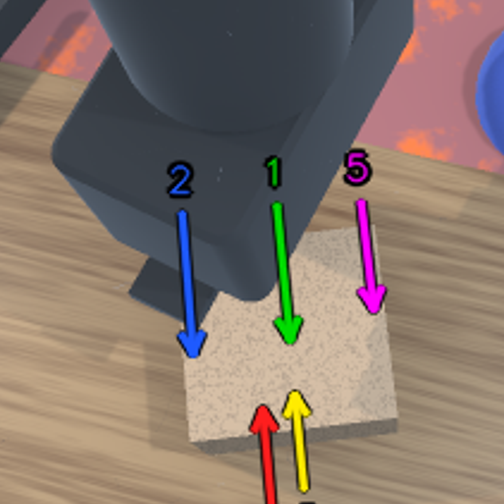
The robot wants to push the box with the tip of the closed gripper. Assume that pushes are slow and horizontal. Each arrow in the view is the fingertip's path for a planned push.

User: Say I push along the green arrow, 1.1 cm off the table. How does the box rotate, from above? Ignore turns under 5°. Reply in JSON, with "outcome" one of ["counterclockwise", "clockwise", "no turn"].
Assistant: {"outcome": "no turn"}
